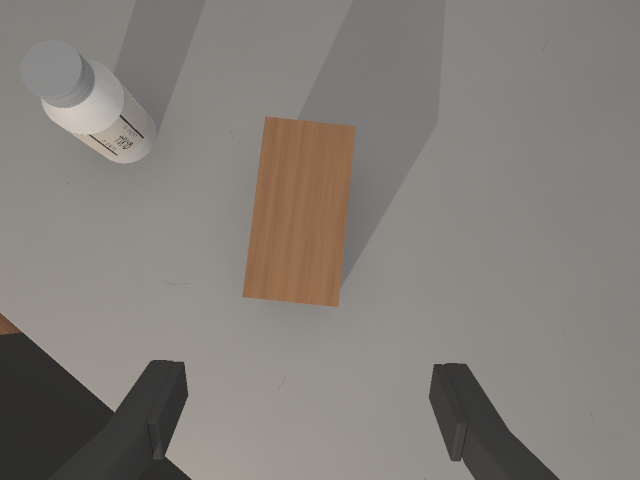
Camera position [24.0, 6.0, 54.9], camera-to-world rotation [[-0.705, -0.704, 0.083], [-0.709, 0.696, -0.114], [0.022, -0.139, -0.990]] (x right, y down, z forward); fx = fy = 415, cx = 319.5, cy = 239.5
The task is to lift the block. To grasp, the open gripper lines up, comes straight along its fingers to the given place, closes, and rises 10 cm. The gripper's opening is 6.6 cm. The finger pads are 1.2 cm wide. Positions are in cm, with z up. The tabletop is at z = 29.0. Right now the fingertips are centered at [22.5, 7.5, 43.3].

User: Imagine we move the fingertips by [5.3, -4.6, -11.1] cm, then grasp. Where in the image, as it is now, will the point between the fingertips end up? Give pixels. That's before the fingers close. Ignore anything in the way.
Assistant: [302, 211]

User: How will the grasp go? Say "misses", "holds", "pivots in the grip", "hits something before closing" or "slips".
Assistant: holds
